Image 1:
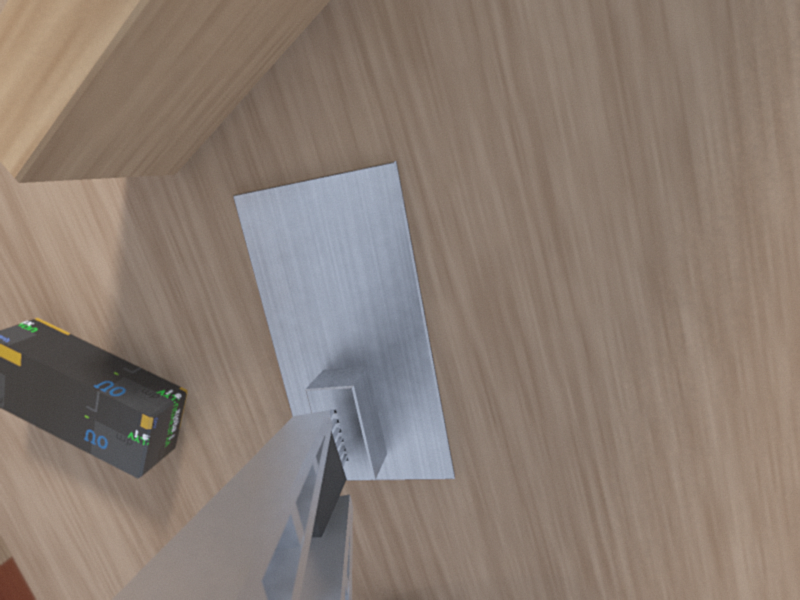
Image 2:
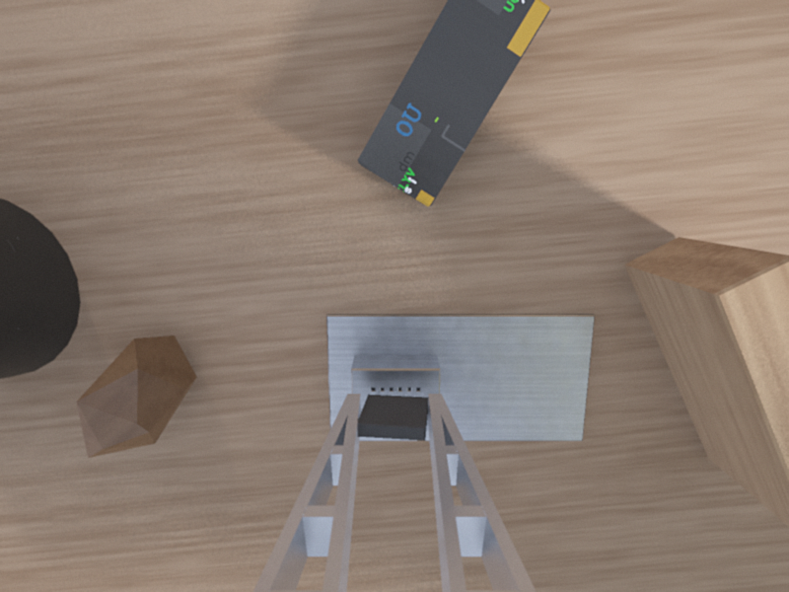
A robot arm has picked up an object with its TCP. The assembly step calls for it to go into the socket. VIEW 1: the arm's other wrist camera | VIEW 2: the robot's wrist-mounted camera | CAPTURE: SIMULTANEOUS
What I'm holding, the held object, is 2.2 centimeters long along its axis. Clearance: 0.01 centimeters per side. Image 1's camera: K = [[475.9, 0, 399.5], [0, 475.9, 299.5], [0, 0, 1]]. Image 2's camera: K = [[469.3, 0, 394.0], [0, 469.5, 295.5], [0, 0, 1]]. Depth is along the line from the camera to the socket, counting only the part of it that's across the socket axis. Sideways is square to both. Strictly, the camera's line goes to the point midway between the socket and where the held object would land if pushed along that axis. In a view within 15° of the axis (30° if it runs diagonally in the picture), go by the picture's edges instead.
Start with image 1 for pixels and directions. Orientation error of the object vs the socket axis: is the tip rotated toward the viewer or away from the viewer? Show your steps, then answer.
Tip at (339,433)
10 mm back along its center line: (324,462)
If it were straight, that would be at (322,458)
The difference has a component of 2.9 px away from the viewer
At about 3.69 px/mm, that's 2.9 / 3.69 = 0.8 mm
Its rear end leans asin(0.8 / 10) = 5° that way, so its tip points toward the viewer
=> toward

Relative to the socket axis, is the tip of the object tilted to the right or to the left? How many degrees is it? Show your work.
Tip at (339,433)
10 mm back along its center line: (324,462)
If it were straight, that would be at (322,458)
The difference has a component of 3.5 px to the right
At about 4.65 px/mm, that's 3.5 / 4.65 = 0.8 mm
Its rear end leans asin(0.8 / 10) = 5° that way, so its tip points to the left
=> left, 5°

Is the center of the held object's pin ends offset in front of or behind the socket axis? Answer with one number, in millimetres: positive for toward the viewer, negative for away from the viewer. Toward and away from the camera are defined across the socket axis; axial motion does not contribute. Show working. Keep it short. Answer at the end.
Image 1: tip at (339,433), socket at (340,436)
Image 2: tip at (400,392), socket at (395,389)
Let g be the gap along the axis, d the offset away from image 1's camera, and s the offset to the right in image 1
s ≈ -0.5 mm
In image 1 it looks -0.4 mm out along the axis: 0.62 g + 0.78 d = -0.4
In image 2 it looks 0.8 mm out along the axis: 0.41 g - 0.61 d + 0.68 s = 0.8
Solving: g = 0.9 mm, d = -1.2 mm
=> 1.2

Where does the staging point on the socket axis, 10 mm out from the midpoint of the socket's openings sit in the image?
(323,461)

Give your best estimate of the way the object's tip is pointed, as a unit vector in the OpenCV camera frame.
[0.21, -0.38, 0.90]

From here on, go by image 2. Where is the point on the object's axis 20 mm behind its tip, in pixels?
(392,427)

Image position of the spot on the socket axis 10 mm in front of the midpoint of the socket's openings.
(395,405)

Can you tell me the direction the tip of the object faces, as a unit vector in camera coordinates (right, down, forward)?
[0.11, -0.22, 0.97]

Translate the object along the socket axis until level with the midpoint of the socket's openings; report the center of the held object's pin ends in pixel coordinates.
(400,390)

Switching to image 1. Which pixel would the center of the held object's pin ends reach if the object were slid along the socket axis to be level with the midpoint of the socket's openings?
(340,431)
